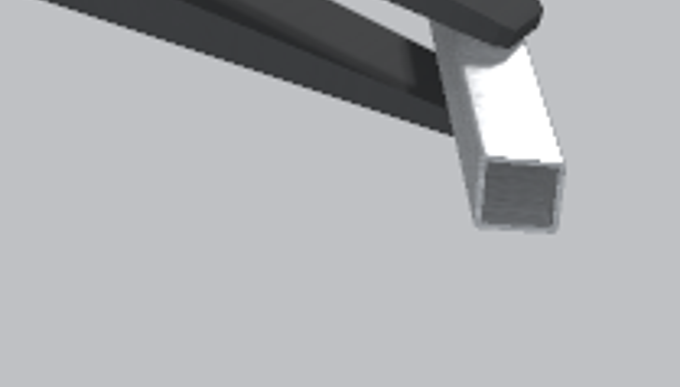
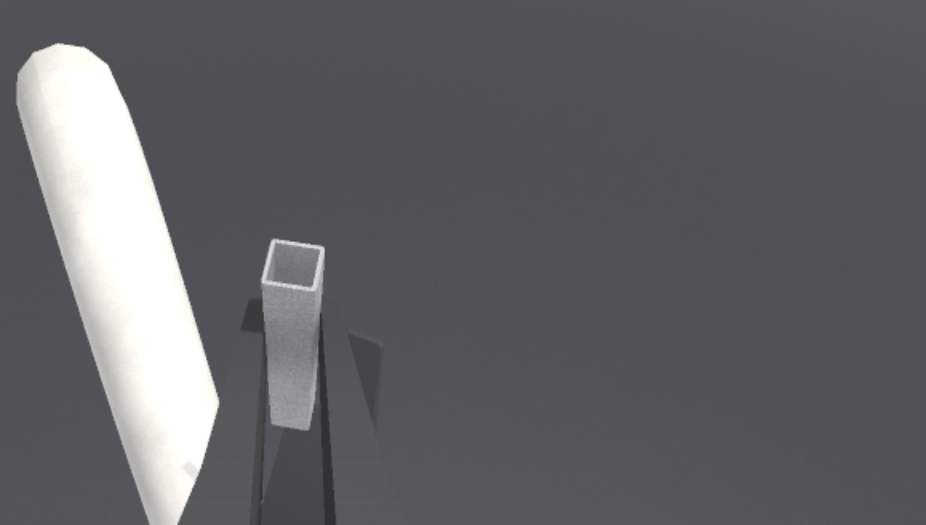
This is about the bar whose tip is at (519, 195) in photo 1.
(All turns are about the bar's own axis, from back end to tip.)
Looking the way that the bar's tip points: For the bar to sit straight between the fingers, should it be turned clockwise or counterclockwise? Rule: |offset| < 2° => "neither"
counterclockwise
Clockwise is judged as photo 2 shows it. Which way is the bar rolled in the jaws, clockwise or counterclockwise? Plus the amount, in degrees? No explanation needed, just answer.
clockwise, 11°
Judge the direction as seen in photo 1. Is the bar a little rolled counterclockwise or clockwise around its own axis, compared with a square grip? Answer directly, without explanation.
counterclockwise
